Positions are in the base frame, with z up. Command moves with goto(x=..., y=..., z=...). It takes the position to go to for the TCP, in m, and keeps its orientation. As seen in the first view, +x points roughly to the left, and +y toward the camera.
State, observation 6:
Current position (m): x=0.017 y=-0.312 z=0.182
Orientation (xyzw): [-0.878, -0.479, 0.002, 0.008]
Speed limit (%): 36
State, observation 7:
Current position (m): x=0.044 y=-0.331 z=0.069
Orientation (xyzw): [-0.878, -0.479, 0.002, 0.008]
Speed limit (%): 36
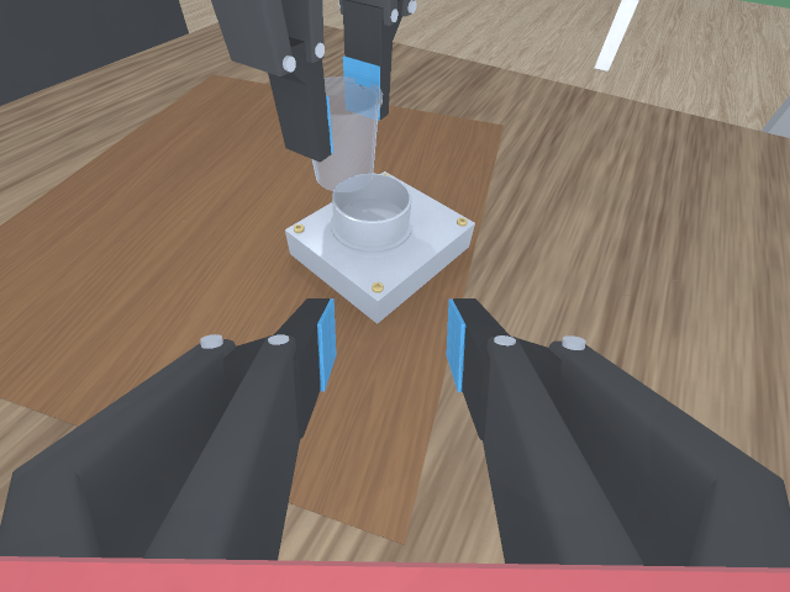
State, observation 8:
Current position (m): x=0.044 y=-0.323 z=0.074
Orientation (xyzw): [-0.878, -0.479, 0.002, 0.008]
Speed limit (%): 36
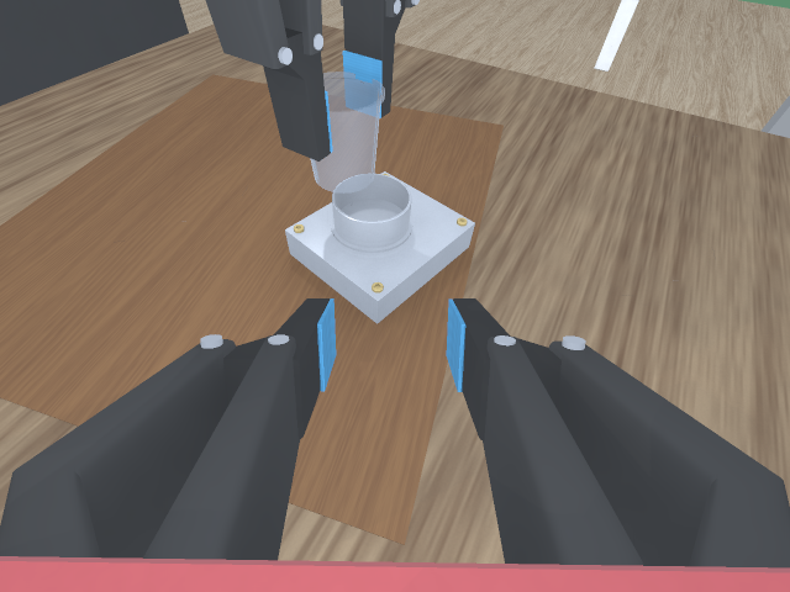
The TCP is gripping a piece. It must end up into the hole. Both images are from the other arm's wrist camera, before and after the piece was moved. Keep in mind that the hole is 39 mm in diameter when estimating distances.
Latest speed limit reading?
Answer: 36%
